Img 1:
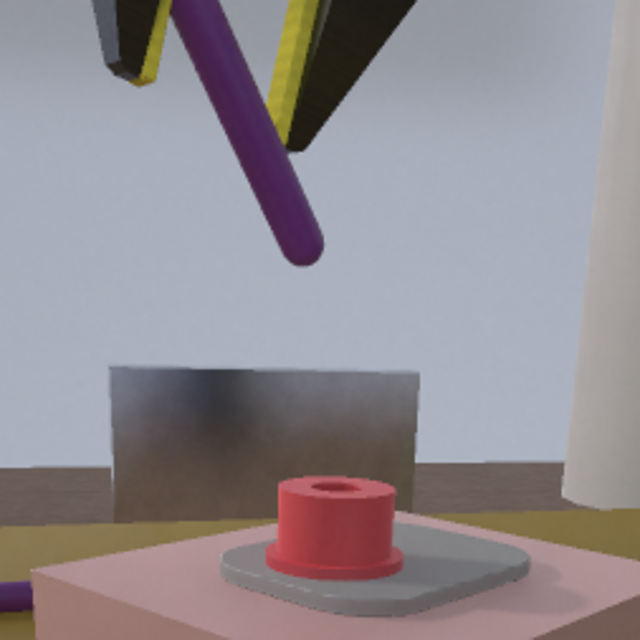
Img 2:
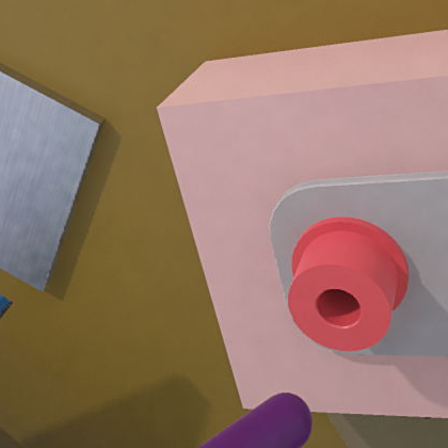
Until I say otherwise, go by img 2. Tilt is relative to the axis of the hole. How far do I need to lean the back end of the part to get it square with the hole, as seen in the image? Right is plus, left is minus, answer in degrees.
31°
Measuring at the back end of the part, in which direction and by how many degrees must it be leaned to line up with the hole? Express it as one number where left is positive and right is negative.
-31°
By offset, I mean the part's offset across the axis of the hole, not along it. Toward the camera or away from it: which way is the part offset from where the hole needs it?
Toward
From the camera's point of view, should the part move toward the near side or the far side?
Toward the far side.
